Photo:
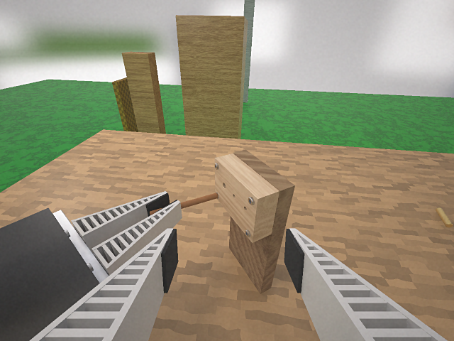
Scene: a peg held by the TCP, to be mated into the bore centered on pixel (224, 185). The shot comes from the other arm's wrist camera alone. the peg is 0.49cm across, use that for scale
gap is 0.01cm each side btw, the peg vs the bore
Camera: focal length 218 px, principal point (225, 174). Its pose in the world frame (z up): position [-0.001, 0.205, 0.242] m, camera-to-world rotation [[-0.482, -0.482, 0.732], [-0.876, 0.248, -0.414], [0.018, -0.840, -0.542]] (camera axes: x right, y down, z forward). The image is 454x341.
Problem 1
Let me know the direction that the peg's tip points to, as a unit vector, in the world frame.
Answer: [-0.02, -1.00, -0.03]

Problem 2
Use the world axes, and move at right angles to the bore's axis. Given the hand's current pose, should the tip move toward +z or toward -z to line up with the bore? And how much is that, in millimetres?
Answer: 8.1 mm +z

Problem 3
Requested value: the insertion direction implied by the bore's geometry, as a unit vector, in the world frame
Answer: [0.00, -1.00, 0.00]

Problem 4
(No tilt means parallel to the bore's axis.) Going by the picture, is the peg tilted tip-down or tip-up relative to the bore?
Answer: tip-down

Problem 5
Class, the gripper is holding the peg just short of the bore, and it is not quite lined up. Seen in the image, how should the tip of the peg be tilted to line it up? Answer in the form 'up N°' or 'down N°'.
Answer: up 2°

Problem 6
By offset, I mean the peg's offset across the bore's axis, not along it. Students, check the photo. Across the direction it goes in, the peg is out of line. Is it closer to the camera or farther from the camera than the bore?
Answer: Farther

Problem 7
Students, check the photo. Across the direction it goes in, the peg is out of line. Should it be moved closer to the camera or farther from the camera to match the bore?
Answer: Closer

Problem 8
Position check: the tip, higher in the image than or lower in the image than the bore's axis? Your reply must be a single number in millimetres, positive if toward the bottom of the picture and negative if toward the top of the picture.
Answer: 6.2

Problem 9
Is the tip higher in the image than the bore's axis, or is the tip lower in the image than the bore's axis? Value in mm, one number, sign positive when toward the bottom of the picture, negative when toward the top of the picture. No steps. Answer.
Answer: 6.2
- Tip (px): (217, 195)
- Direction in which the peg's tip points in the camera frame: [0.88, -0.22, 0.42]
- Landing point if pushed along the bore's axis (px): (224, 193)
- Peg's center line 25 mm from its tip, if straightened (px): (190, 204)
